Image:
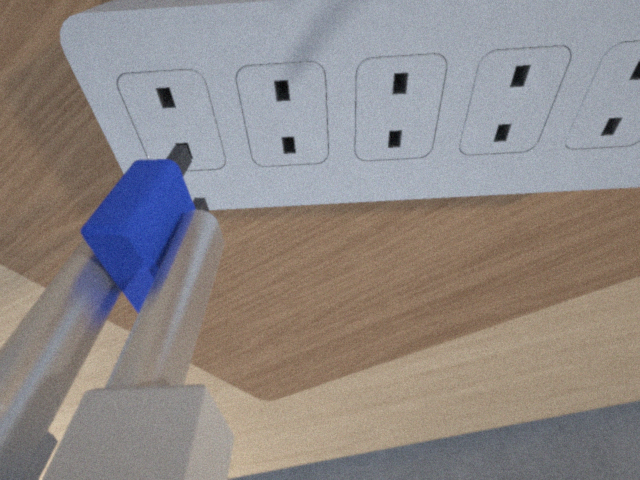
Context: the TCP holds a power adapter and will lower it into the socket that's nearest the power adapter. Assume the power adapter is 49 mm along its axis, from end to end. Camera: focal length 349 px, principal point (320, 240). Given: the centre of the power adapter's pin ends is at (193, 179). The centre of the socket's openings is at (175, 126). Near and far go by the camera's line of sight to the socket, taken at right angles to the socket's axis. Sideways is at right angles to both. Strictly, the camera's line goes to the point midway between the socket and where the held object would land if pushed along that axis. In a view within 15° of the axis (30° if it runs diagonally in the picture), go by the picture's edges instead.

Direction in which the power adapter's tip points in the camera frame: [0.04, -0.70, 0.72]
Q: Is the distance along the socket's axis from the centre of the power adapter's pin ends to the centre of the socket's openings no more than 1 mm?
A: No
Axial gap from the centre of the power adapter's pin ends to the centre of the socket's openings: 23.0 mm
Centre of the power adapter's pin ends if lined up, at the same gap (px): (156, 154)
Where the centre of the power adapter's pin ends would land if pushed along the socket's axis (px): (207, 149)
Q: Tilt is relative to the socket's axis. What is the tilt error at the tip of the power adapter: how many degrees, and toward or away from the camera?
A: 3.8° toward the camera
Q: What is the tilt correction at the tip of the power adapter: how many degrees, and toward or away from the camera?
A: 3.8° away from the camera
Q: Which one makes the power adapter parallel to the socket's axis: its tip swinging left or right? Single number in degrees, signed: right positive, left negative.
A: -1.5
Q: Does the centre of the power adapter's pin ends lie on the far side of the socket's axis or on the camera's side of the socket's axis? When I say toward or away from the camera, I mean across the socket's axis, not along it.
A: Far side
